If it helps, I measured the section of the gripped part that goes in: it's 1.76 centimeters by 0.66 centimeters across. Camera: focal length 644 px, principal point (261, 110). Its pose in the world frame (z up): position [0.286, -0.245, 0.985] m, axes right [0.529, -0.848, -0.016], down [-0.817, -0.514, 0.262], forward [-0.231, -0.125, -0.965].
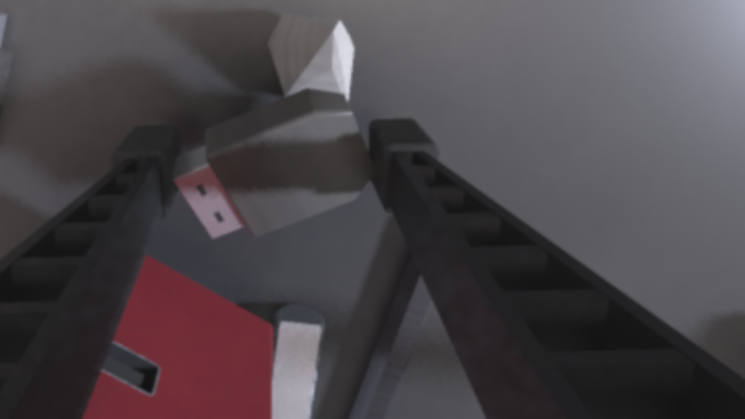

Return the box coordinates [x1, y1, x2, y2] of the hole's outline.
[54, 318, 159, 395]

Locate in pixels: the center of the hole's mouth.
(109, 356)

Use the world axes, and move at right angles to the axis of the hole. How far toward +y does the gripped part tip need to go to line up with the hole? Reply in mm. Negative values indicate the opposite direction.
0.2

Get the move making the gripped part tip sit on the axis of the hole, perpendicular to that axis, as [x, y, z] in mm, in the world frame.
[0.0, 0.2, 23.9]

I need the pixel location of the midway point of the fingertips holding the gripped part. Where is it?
(274, 152)

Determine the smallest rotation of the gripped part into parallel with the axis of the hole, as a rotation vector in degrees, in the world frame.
[0, 1, 35]

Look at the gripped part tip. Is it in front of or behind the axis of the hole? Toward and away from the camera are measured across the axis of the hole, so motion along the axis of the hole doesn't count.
behind

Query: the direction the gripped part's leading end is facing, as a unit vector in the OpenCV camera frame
[-0.92, 0.37, 0.14]

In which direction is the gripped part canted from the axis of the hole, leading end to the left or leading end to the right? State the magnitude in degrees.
35° left

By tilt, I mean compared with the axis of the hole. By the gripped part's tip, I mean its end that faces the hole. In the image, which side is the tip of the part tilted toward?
Left

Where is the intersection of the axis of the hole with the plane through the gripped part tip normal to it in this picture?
(173, 256)

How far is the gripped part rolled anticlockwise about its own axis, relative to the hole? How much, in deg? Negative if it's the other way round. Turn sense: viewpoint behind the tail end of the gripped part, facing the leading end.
19

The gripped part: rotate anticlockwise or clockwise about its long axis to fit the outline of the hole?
clockwise

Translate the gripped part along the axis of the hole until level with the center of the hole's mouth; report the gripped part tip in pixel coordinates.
(138, 283)

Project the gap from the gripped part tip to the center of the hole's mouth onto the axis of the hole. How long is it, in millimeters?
22.1 mm

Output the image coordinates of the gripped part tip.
(192, 199)
